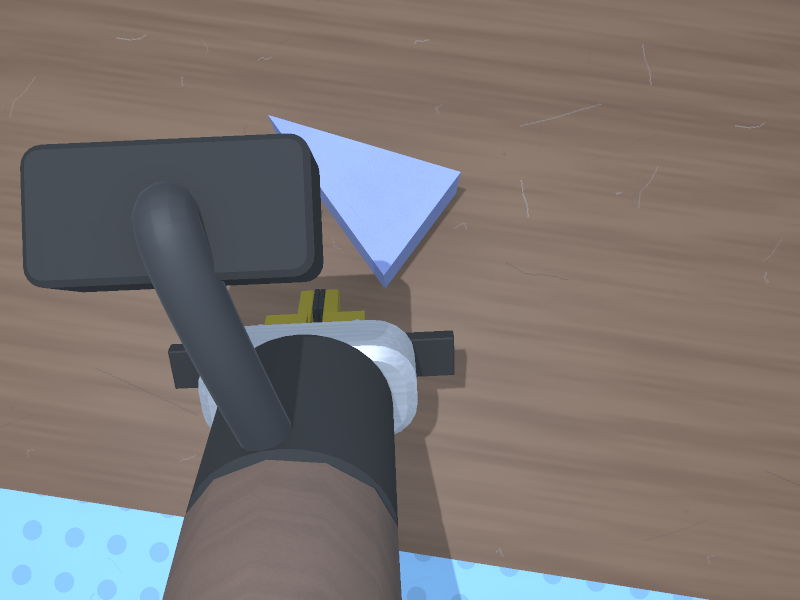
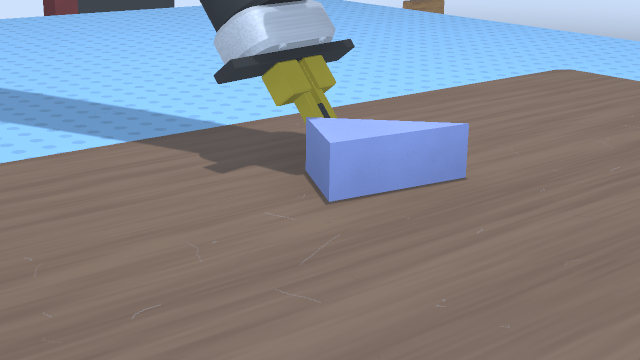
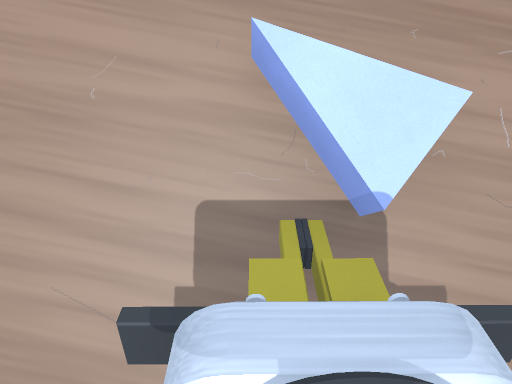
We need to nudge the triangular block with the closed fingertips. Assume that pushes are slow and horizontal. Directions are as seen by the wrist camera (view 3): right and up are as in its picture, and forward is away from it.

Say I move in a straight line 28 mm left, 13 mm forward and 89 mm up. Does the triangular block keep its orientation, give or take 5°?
Yes
